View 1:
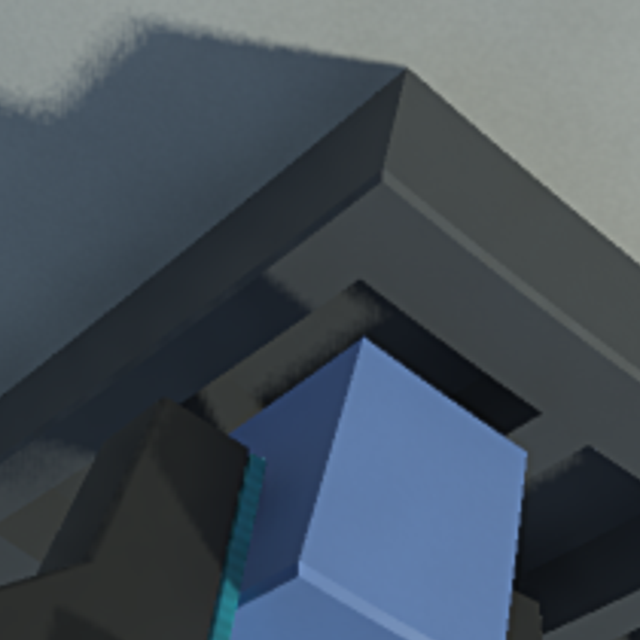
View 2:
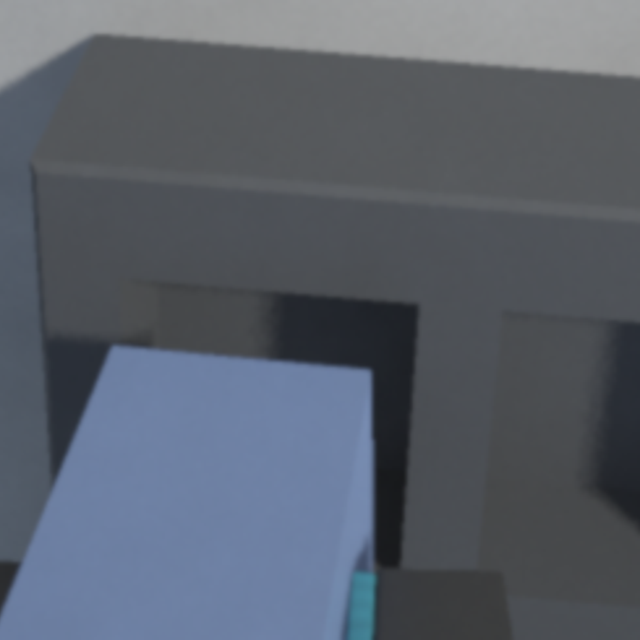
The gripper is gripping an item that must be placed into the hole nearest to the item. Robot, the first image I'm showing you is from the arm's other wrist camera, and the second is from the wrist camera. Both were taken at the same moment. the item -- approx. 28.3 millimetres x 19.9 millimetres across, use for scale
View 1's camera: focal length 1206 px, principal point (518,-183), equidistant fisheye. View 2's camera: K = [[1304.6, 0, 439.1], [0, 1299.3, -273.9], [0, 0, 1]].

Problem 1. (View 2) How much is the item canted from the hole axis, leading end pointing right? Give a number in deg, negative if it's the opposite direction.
3
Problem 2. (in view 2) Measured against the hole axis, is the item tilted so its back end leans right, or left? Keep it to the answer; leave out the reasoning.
Left
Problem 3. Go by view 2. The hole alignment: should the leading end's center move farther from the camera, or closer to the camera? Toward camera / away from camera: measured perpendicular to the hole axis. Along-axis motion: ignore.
Farther
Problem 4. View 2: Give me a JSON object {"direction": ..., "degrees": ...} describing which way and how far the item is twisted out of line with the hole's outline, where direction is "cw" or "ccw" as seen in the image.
{"direction": "ccw", "degrees": 2}
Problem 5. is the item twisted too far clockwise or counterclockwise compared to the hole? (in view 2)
counterclockwise
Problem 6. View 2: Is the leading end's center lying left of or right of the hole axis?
Left
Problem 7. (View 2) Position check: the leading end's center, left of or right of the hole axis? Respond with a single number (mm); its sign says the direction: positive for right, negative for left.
-0.6
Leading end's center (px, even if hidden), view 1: (351,456)
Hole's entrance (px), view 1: (343,420)
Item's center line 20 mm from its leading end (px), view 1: (308,617)
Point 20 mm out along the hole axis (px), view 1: (310,573)
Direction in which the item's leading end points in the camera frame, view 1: [0.08, -0.30, 0.95]
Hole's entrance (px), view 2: (266,440)
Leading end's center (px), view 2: (249,484)
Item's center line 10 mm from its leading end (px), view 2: (217,608)
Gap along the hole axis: 6.8 mm
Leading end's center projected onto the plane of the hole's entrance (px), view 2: (264,412)
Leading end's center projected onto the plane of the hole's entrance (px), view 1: (361,407)
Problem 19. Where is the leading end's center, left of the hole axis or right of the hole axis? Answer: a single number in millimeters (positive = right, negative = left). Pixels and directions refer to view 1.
1.6
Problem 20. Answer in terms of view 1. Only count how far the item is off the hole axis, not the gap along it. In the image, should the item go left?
Yes
